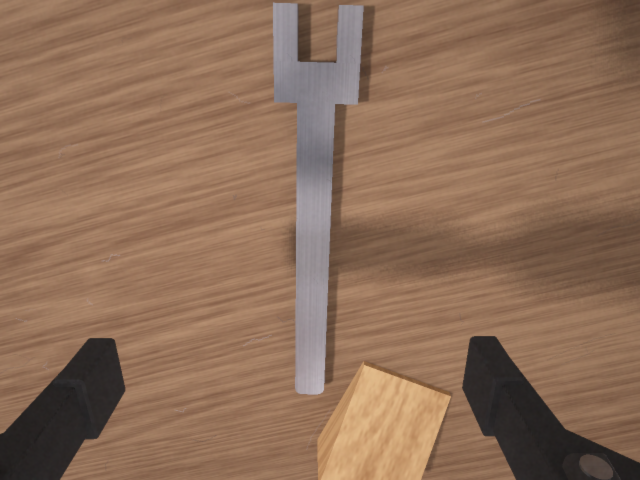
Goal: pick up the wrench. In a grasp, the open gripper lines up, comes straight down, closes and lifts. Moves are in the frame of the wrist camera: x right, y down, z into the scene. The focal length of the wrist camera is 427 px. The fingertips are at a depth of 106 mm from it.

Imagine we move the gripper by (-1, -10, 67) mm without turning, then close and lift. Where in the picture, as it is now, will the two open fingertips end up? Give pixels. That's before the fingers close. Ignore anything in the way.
(195, 291) and (405, 290)

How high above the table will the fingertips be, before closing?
13 mm

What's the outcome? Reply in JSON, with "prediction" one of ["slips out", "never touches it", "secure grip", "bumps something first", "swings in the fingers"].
{"prediction": "never touches it"}
